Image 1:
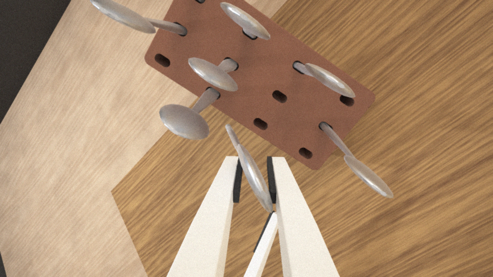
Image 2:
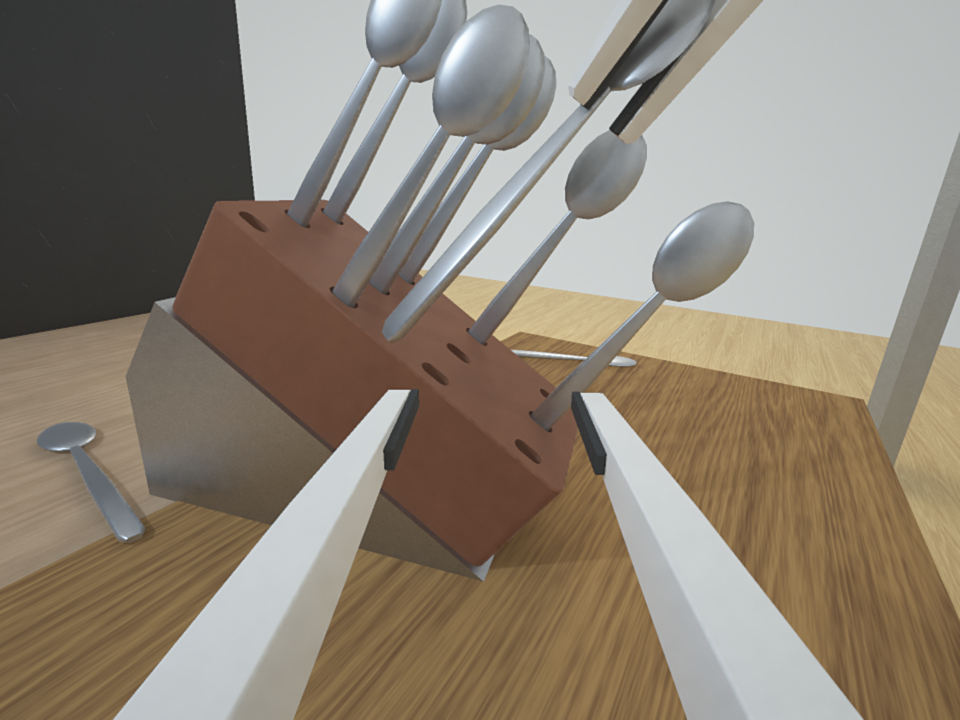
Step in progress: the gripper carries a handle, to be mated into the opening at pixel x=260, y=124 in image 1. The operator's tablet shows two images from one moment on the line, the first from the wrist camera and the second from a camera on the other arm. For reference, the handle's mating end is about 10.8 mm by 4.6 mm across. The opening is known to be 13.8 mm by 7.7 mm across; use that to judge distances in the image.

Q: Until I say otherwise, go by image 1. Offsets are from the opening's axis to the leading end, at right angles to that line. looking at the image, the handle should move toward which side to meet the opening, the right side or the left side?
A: the right side
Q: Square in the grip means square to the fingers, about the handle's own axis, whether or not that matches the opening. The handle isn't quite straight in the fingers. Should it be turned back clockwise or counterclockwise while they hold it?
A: It should be turned back clockwise, 24.4 degrees.
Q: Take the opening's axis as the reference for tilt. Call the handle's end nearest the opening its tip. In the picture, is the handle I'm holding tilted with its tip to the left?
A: Yes
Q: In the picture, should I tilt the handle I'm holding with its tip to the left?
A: No
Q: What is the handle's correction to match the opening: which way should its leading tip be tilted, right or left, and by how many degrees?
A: Right, 8.5 degrees
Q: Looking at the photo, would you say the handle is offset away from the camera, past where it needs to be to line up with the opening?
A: Yes
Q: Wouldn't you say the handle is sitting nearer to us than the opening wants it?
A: No
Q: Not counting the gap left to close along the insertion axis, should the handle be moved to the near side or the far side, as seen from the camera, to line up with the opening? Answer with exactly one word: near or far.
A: near
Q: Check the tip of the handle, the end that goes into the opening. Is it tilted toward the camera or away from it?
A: Away from it
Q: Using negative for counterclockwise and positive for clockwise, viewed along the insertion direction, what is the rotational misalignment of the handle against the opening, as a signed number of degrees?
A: +33.2°
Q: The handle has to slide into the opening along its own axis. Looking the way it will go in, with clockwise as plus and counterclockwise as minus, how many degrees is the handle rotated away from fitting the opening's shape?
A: +33.2°
